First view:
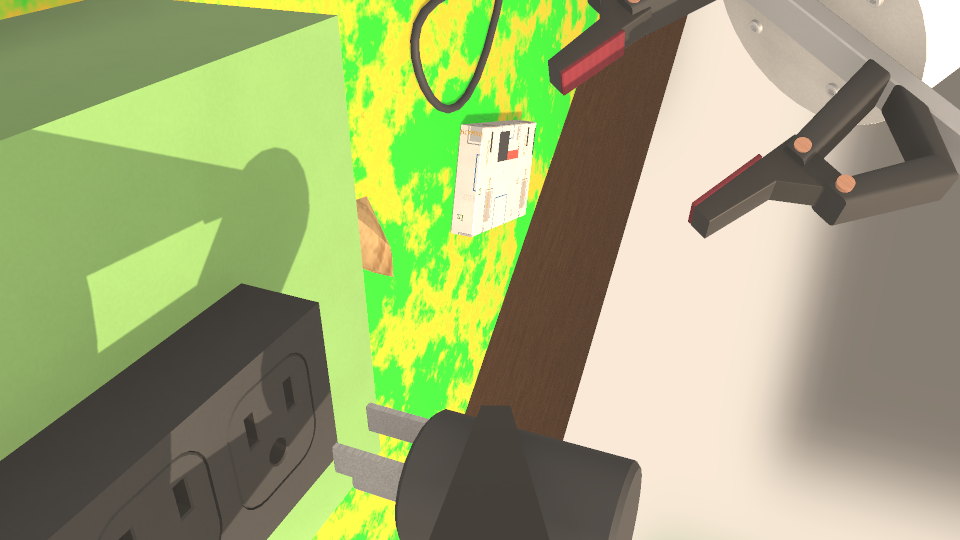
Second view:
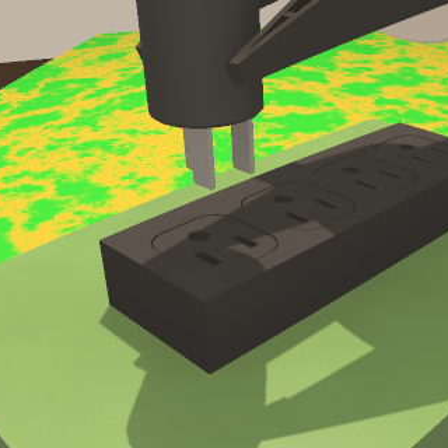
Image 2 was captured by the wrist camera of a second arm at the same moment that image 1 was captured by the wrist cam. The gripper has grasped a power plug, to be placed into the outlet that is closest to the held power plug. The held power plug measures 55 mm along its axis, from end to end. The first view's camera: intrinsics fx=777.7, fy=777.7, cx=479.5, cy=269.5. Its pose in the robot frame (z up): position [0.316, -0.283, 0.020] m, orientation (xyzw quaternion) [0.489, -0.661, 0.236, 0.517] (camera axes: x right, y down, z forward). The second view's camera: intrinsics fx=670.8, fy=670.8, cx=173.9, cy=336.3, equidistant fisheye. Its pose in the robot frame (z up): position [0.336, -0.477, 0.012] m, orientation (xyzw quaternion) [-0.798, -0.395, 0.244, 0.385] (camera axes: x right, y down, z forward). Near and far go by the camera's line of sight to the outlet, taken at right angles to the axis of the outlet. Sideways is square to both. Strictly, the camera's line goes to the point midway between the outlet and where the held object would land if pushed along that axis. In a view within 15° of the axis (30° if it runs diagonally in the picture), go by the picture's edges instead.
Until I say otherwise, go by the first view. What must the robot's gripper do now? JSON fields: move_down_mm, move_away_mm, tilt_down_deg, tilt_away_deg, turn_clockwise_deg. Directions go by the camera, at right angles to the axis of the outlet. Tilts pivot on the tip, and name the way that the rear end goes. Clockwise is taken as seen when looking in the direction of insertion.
{"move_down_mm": 0.1, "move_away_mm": 0.4, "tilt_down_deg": 1, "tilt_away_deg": 0, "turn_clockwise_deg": 0}
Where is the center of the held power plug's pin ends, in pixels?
(354, 455)
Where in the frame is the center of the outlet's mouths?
(275, 430)
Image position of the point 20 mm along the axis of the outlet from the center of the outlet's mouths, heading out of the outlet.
(356, 456)
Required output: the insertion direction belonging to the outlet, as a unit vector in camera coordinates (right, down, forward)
[-0.92, -0.19, 0.35]
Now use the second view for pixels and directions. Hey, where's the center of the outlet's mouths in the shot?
(213, 242)
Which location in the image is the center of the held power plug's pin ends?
(210, 173)
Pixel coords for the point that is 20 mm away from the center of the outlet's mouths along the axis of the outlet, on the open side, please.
(209, 171)
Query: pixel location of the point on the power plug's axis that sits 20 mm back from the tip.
(205, 95)
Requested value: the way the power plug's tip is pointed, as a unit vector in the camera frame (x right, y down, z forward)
[0.09, 0.80, 0.59]
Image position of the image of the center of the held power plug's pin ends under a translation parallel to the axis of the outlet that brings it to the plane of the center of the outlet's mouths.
(215, 242)
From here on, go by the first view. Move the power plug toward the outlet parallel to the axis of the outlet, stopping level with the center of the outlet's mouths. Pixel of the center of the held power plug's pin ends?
(274, 429)
